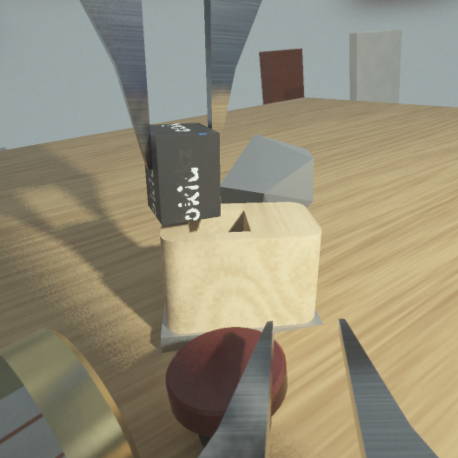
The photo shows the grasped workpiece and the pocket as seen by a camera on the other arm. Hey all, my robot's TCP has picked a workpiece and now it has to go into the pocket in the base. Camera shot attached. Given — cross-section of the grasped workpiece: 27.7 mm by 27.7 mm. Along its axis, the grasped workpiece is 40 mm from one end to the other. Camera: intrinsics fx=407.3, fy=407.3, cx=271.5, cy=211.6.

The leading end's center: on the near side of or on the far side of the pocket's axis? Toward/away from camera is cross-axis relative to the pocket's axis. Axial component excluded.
Far side
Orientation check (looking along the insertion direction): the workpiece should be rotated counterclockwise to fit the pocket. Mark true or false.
False
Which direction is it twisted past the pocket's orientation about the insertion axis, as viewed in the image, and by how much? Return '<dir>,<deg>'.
counterclockwise,18
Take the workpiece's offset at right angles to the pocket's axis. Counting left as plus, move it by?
-16 mm
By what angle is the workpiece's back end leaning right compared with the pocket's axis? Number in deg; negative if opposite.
0
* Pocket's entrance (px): (218, 220)
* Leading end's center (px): (183, 211)
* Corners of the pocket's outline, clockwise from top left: (188, 211), (244, 209), (251, 231), (187, 234)
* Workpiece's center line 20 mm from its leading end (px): (181, 171)
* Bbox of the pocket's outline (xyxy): [187, 209, 251, 234]
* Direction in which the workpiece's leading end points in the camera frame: [-0.03, 0.93, 0.36]
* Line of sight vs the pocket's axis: 68 degrees
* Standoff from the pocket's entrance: 4 mm
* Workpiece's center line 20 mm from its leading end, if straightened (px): (181, 171)
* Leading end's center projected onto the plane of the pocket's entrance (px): (183, 218)
